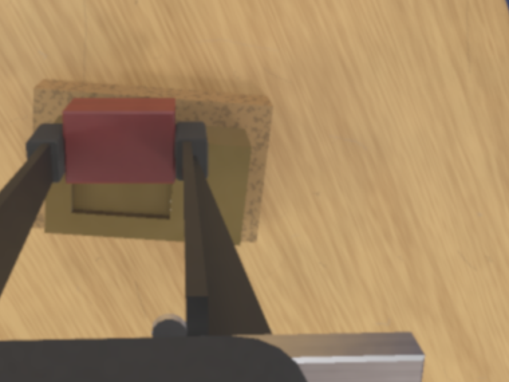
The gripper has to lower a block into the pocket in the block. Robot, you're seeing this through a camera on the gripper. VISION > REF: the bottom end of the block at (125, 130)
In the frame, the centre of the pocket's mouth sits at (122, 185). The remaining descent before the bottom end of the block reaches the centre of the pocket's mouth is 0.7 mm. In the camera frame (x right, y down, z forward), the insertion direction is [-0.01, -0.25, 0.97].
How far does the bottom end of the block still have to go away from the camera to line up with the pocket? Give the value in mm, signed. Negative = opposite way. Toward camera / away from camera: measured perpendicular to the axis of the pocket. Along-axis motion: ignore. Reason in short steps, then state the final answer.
Leading end at (125, 130), pocket at (122, 185)
Gap along the axis ≈ 0.7 mm
Pushed straight in, it lands at (125, 130)
Its miss has a component of 54.0 px nearer to the camera
Scale that way ≈ 2.71 px/mm
Offset = 54.0 / 2.71 = 19.9 mm
Answer: 19.9
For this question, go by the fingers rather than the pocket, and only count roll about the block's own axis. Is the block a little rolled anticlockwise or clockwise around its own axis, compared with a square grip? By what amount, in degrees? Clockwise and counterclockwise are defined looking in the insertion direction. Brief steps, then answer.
Across its leading end, its midline runs from (77, 130) to (173, 130)
Square in the fingers, that would run from (77, 131) to (173, 130)
So it's rolled about 1° clockwise
Answer: 1° clockwise
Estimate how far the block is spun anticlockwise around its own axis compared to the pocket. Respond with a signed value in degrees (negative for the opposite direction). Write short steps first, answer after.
Across its leading end, its midline runs from (77, 130) to (173, 130)
Matched to the pocket, that would run from (77, 127) to (173, 134)
So it's rolled about 4° anticlockwise
Answer: 4
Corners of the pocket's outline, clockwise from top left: (73, 149), (174, 156), (169, 219), (71, 213)
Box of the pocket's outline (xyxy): [71, 149, 174, 219]
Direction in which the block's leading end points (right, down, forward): [-0.02, -0.21, 0.98]
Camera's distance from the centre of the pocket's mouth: 20.0 cm
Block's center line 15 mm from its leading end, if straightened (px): (121, 145)
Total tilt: 2°
